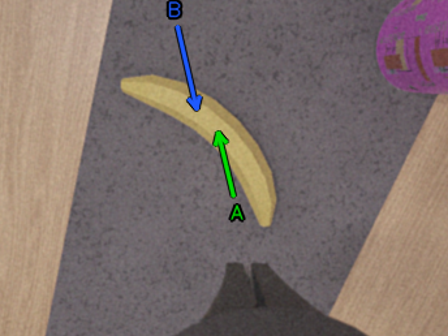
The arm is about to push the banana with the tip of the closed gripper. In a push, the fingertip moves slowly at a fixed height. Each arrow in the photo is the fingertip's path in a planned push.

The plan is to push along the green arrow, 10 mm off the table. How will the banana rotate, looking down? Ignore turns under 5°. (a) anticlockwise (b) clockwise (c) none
a
